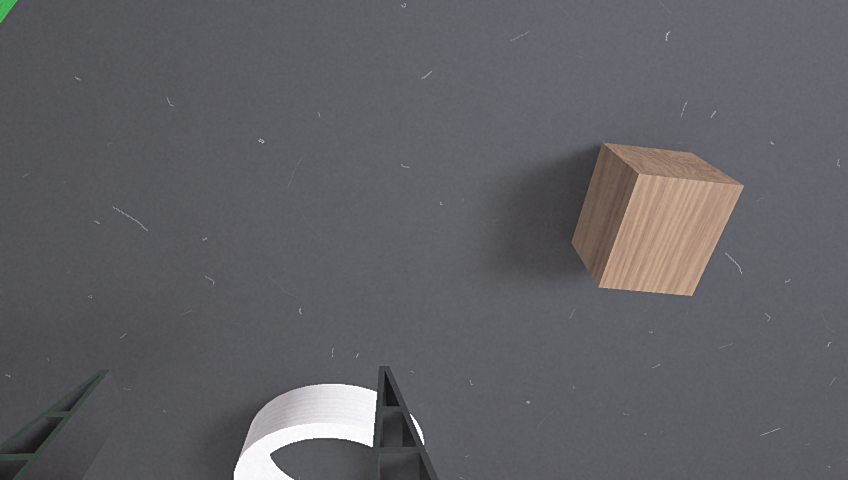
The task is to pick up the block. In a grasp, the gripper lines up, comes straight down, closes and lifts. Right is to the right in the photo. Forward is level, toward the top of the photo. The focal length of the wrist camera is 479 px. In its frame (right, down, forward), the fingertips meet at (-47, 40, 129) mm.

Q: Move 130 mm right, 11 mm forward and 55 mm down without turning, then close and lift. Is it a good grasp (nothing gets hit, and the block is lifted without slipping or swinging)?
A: Yes

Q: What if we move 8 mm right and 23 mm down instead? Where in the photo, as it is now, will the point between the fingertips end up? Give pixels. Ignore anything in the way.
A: (297, 332)

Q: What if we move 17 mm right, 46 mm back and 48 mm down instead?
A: (345, 380)

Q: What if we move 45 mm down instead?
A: (287, 291)

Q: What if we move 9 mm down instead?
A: (259, 363)

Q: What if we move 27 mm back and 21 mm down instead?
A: (282, 398)

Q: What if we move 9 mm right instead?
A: (284, 386)

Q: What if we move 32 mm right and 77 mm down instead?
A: (383, 246)
